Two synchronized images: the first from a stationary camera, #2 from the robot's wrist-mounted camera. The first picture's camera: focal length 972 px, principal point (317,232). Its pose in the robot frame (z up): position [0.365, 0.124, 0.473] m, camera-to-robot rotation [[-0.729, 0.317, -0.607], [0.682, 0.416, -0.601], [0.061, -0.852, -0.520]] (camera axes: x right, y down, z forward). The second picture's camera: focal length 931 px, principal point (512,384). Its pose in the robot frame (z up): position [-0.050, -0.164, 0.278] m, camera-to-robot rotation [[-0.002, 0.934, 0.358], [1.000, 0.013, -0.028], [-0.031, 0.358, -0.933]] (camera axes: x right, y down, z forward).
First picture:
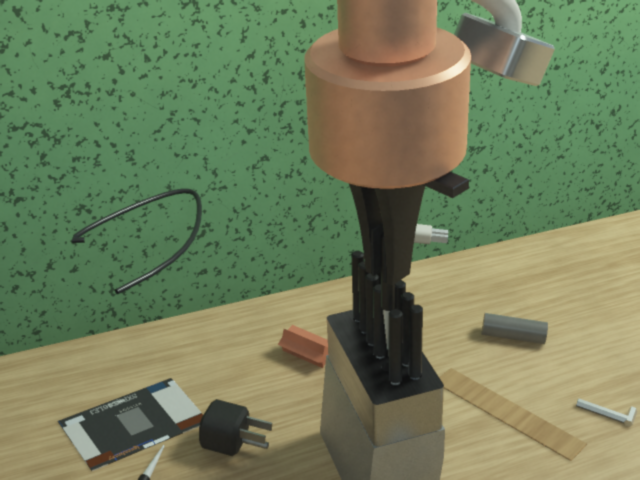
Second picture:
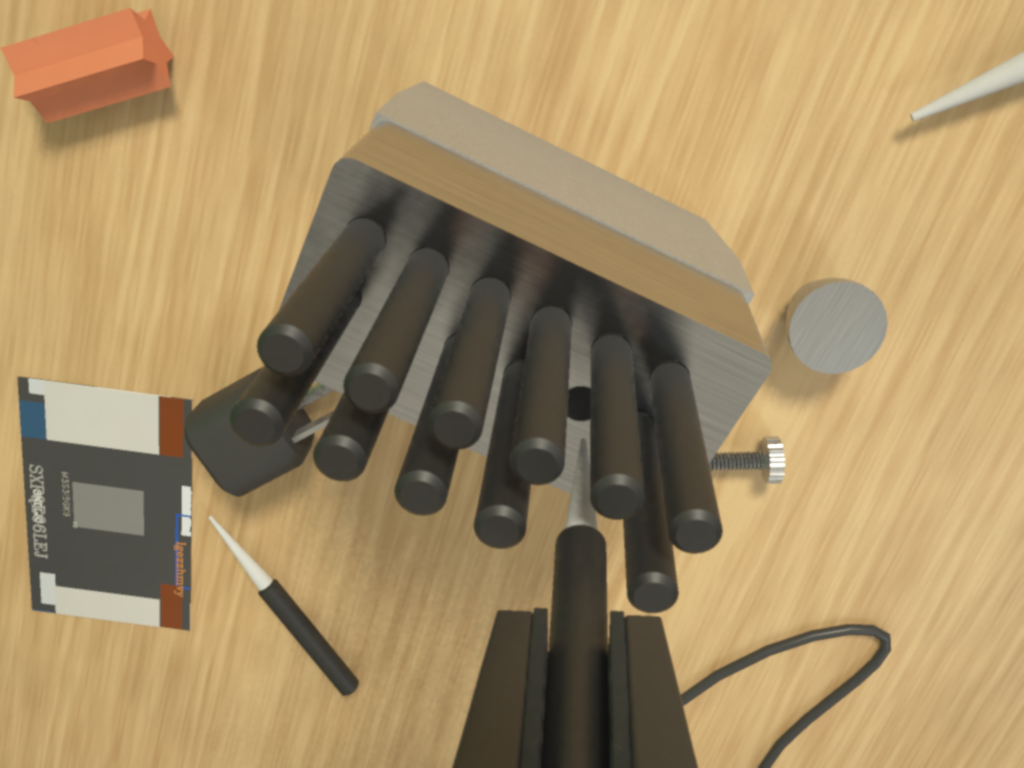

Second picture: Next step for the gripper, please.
It's lined up and straight, so push it straight in.
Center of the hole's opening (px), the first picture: (387,366)
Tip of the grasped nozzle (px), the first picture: (388,349)
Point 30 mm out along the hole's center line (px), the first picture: (387,326)
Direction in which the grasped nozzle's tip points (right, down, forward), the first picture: [0.04, 0.84, 0.55]
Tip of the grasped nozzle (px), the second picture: (583,440)
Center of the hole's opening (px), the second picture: (580,403)
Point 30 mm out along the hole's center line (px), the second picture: (578,490)
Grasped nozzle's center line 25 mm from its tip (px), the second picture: (581,523)
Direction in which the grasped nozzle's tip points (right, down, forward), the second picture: [0.08, -0.45, 0.89]
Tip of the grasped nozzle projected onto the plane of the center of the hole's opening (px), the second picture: (584,404)
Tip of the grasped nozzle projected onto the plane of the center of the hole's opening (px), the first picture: (388,367)

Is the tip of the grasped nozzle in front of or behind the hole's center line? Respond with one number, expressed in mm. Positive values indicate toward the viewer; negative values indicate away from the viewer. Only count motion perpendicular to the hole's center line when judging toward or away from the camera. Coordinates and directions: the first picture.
0.4
